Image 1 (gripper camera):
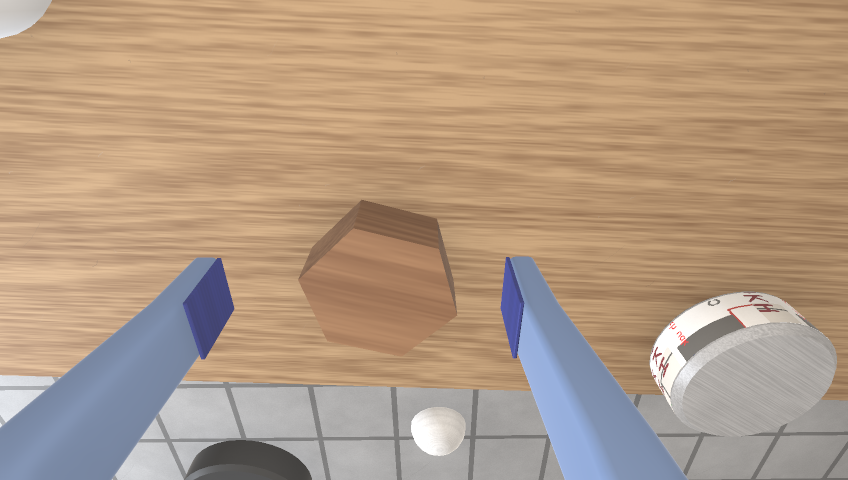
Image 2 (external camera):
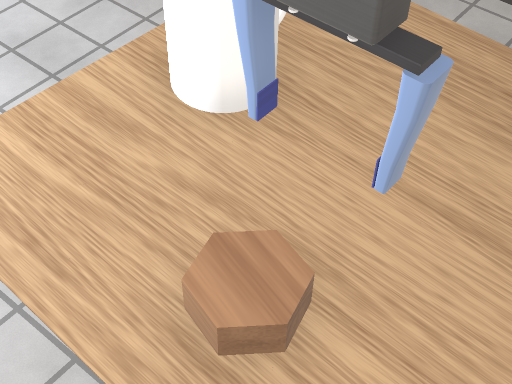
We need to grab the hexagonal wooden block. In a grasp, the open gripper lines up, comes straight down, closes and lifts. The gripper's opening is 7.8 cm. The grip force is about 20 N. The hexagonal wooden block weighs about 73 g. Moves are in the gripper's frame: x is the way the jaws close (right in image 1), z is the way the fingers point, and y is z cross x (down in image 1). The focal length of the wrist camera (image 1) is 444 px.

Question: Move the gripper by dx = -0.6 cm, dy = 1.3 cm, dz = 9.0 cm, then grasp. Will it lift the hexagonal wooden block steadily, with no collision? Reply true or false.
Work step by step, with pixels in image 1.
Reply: Open fingertips: [293, 197] and [457, 197]
Their height above the table: 0.9 cm
Way in: clear.
The fingers overlap it by 2.1 cm from their tips.
They only catch its edge, so the first finger pushes it aside.
Answer: false

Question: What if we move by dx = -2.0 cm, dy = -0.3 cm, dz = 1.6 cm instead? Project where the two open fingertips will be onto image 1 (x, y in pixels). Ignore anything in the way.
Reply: [181, 247] and [431, 247]

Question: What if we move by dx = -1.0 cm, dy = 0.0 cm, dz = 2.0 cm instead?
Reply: [222, 247] and [462, 247]

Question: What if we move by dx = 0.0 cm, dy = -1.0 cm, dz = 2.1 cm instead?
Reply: [246, 218] and [495, 218]

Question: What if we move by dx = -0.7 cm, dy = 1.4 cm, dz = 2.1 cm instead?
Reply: [241, 282] and [469, 282]
